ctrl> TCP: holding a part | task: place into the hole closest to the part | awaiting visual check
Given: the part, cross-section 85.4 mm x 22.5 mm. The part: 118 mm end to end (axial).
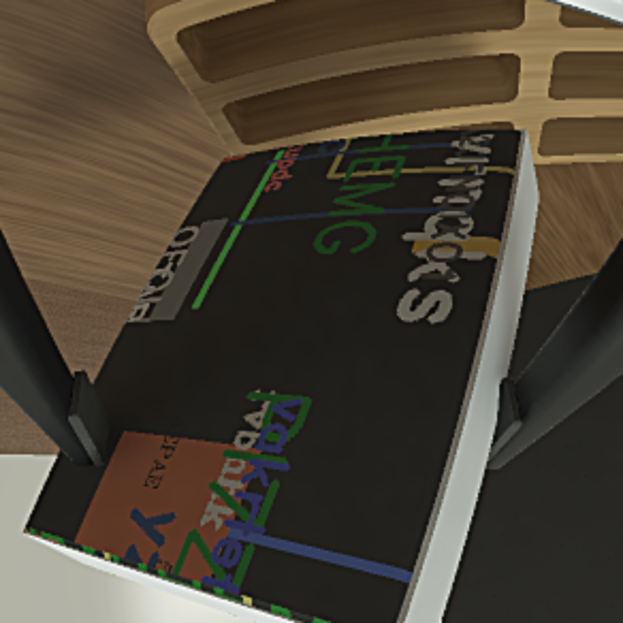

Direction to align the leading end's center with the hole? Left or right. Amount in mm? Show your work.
Leading end at [370, 167], hole at [374, 95]
Gap along the axis ≈ 29.6 mm
Pushed straight in, it lands at [350, 90]
Its miss has a component of 22.6 px left
Scale that way ≈ 3.48 px/mm
Offset = 22.6 / 3.48 = 6.5 mm
Answer: Right, 6.5 mm
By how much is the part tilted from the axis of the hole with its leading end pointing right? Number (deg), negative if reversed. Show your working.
Leading end at [370, 167]
50 mm back along its center line: [311, 304]
If it were straight, that would be at [405, 339]
The difference has a component of 80.5 px left
At about 4.37 px/mm, that's 80.5 / 4.37 = 18.4 mm
Its tail end leans asin(18.4 / 50) = 22° that way, so its leading end points right
Answer: 22
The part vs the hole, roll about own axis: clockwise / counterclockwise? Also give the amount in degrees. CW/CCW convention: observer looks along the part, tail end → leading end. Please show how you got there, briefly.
Across its leading end, its midline runs from [238, 183] to [531, 164]
Matched to the hole, that would run from [226, 161] to [532, 193]
So it's rolled about 13° counterclockwise
Answer: Counterclockwise, 13°
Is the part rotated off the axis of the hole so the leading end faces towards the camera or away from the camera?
Away
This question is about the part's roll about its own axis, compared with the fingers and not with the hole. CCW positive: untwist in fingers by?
-29°
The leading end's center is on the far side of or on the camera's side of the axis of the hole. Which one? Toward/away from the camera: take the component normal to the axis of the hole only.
Camera's side
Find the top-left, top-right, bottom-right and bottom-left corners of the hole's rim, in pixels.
[218, 105], [521, 52], [517, 102], [244, 148]
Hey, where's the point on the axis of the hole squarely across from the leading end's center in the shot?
[396, 172]
